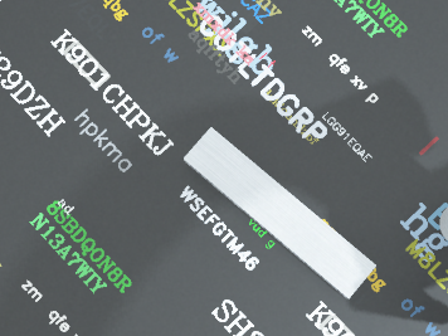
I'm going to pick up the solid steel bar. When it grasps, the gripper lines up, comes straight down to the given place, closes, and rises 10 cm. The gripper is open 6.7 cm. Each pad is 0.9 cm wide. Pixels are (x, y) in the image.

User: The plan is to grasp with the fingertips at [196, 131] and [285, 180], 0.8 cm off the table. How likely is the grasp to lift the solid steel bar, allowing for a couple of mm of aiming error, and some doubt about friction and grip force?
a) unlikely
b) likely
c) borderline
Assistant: a
